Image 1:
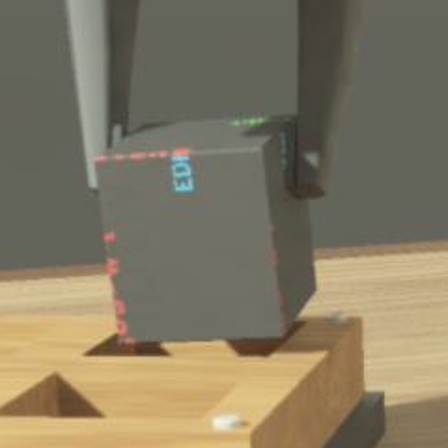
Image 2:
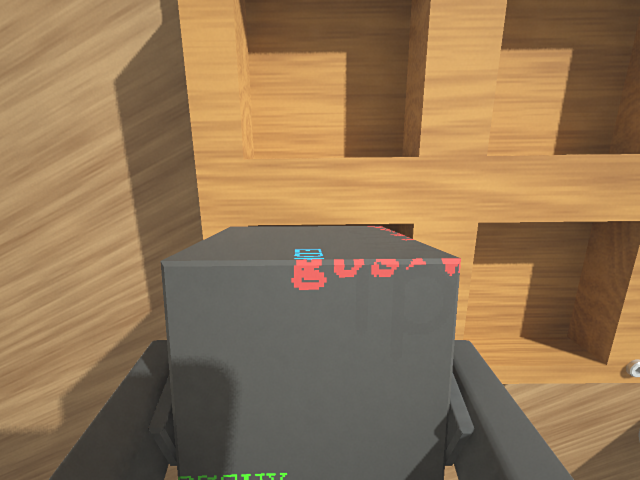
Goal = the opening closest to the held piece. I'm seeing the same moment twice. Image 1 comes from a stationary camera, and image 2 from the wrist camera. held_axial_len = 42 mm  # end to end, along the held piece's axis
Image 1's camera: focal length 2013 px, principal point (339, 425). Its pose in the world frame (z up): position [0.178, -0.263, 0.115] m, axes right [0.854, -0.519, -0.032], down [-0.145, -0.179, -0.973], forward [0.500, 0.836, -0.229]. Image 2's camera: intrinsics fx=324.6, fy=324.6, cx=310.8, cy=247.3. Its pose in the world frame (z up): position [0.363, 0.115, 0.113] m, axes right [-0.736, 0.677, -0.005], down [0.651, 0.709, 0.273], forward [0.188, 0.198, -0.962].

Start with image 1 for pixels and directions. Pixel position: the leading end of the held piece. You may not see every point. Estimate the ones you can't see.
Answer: (221, 318)
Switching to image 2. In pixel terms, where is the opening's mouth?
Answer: (330, 300)
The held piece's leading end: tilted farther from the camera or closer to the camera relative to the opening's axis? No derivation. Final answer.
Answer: farther
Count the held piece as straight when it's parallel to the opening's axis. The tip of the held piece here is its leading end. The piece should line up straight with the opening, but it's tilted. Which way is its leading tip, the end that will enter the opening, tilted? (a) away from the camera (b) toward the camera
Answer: a
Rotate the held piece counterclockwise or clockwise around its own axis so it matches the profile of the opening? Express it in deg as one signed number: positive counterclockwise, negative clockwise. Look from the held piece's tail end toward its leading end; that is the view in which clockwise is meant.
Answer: 1
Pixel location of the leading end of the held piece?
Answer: (306, 297)
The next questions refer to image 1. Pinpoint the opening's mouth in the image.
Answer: (198, 338)
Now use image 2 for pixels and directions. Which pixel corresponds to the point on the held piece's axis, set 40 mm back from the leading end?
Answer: (312, 388)
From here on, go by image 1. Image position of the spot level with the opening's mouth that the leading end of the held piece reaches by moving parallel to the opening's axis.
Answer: (222, 340)
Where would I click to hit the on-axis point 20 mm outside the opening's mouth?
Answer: (193, 252)
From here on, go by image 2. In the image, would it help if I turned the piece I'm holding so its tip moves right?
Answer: Yes
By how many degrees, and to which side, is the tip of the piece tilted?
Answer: 3° to the left
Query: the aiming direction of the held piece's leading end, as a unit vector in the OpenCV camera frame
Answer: [-0.04, -0.17, 0.99]
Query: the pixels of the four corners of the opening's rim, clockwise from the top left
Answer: (247, 225), (414, 223), (403, 366), (257, 368)
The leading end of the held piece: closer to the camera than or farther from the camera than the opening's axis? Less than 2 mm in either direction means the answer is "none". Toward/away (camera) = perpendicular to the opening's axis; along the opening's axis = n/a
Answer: closer
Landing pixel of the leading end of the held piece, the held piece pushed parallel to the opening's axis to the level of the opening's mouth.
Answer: (306, 289)
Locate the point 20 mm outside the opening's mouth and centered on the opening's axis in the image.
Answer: (335, 339)
